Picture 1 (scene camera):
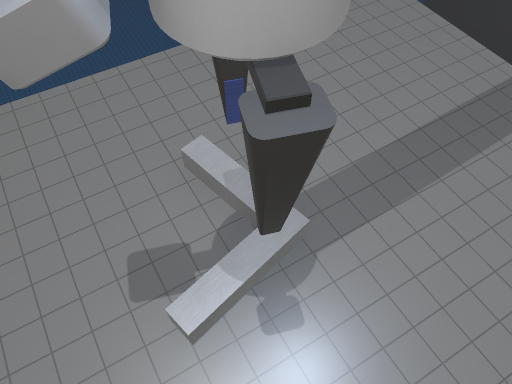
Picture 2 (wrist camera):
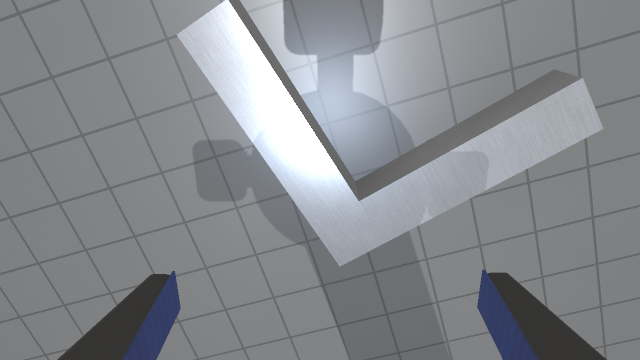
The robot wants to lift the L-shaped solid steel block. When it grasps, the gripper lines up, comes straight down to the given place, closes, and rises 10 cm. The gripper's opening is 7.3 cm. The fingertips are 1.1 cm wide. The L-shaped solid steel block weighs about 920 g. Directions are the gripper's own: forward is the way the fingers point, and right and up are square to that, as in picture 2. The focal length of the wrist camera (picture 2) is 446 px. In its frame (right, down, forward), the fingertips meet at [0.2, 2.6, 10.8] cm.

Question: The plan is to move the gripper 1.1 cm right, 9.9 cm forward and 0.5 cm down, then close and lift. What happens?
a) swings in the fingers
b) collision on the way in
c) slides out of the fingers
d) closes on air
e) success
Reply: b
